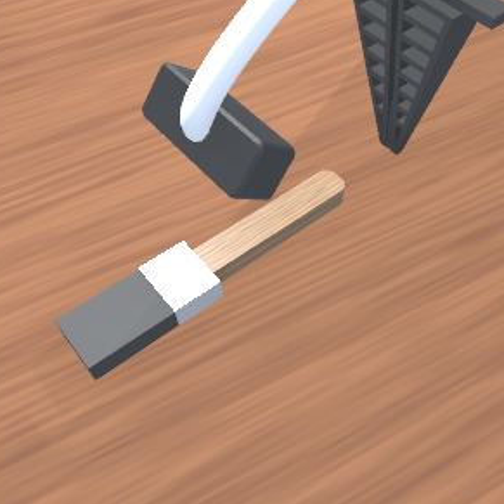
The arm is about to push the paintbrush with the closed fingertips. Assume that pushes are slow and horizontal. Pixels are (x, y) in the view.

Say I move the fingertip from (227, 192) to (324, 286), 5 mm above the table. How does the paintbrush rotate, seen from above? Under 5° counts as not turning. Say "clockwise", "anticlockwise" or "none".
clockwise
